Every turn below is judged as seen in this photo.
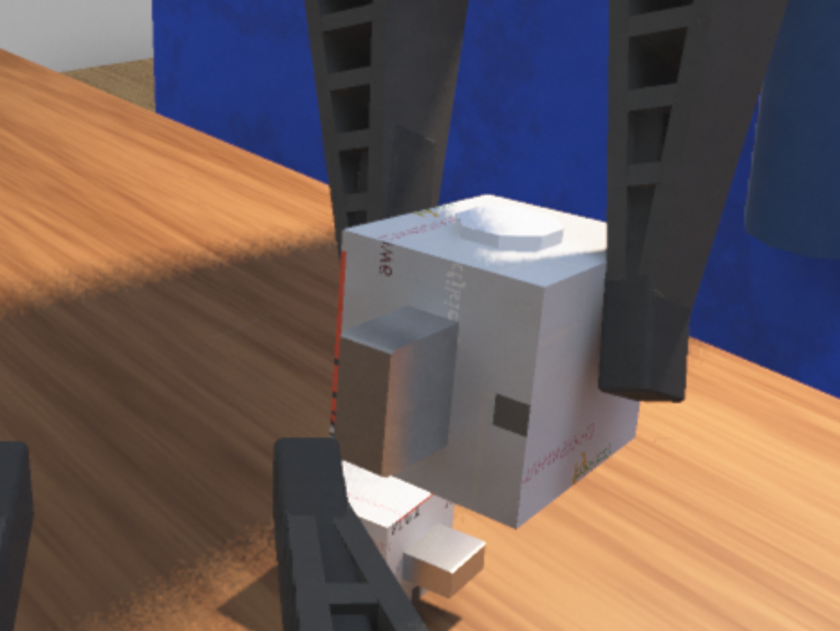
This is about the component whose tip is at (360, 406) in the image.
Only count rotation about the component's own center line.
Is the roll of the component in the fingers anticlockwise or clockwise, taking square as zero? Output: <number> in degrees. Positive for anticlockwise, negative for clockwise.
-16.8
